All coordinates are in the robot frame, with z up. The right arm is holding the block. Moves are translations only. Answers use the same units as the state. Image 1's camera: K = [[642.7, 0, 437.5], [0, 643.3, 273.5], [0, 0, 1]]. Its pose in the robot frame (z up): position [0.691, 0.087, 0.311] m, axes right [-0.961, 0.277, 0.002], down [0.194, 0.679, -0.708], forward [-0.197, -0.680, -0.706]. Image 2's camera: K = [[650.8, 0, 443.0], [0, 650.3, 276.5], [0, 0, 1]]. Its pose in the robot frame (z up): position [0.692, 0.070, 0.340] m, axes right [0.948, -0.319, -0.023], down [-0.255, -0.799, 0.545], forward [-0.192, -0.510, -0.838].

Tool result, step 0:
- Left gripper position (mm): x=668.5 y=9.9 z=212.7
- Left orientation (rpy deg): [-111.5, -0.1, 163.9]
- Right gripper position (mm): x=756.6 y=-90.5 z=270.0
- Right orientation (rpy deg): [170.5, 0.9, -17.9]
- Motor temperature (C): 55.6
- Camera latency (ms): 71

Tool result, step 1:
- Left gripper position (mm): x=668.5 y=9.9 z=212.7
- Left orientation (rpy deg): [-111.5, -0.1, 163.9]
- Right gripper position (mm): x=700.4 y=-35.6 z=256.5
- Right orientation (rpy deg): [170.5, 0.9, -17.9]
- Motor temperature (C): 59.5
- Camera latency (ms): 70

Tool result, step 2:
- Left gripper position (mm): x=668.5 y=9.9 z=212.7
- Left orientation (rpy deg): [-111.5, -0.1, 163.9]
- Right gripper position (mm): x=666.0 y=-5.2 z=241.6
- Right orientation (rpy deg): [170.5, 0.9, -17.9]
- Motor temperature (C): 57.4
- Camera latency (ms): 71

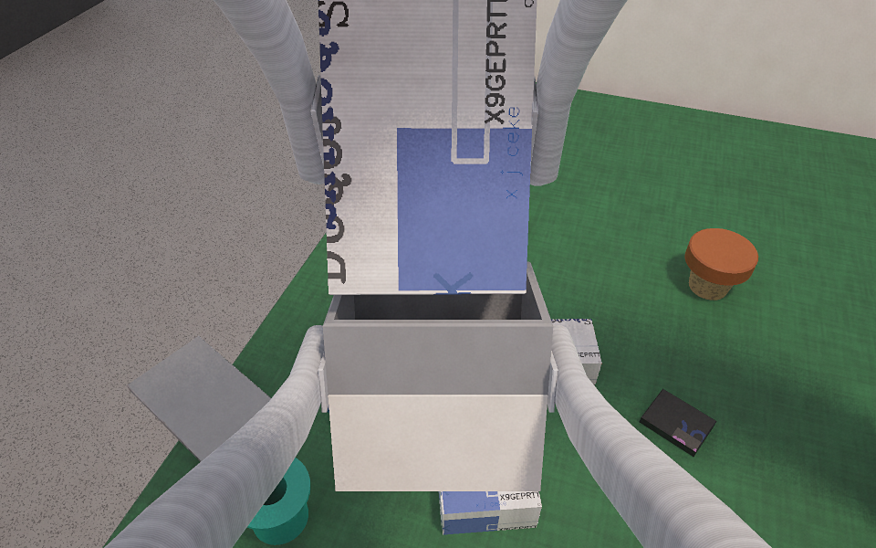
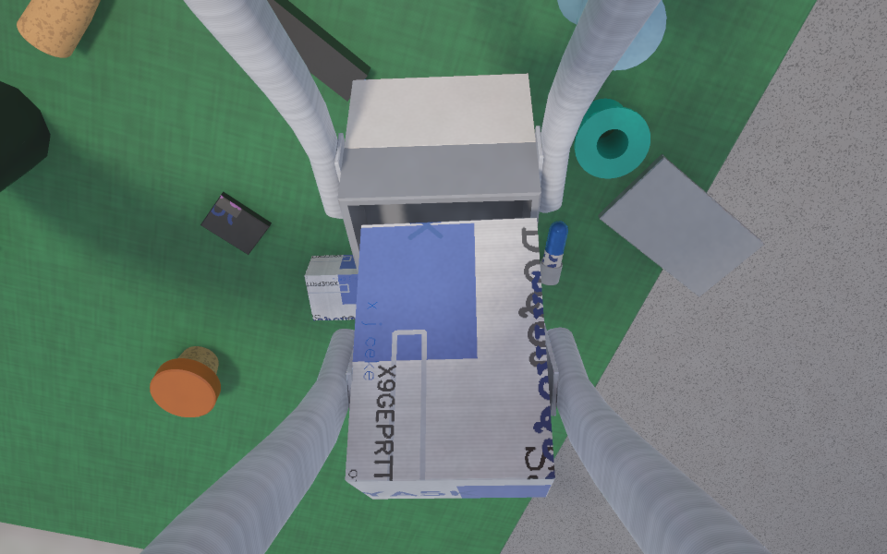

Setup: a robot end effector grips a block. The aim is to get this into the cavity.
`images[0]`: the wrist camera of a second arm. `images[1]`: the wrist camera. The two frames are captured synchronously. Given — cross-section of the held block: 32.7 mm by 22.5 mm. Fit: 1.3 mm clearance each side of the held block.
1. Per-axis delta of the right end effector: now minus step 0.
x=-90.6 y=85.3 z=-28.4

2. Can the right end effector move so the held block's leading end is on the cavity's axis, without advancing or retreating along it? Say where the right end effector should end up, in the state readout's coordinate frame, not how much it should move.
x=663.5 y=-6.2 z=241.0
